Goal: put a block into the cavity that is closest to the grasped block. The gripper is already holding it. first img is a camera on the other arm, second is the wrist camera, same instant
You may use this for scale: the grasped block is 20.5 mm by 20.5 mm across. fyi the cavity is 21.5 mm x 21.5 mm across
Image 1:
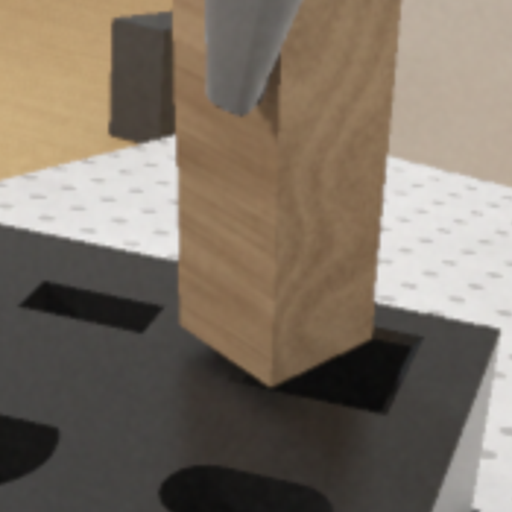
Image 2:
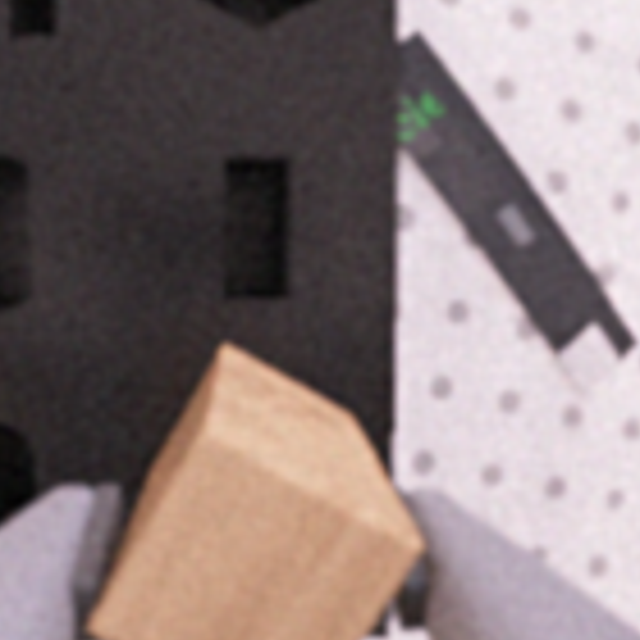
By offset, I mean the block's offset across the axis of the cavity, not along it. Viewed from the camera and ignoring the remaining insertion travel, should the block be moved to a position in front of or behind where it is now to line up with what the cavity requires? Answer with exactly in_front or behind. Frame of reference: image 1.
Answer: in_front
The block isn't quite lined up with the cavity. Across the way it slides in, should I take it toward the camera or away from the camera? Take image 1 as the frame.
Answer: toward
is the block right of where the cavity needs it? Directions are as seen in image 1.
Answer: no
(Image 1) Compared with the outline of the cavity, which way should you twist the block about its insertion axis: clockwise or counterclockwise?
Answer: Twist it counterclockwise.
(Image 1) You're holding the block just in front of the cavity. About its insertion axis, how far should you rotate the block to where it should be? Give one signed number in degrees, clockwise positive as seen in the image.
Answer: -30°
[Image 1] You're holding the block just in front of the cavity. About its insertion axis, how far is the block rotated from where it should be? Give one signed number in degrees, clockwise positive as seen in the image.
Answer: +30°
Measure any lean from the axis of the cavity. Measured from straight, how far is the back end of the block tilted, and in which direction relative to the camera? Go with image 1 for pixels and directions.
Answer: 3°, toward the camera
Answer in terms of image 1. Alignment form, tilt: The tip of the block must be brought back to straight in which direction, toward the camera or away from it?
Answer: The tip must be brought back 3° toward the camera.
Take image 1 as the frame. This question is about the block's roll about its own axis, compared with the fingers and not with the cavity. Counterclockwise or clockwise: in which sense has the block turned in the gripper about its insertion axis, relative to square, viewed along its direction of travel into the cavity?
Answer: Clockwise
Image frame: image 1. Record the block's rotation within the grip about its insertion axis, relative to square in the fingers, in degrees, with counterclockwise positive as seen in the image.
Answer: -30°
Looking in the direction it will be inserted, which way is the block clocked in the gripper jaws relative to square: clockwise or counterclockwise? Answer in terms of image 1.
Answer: Clockwise
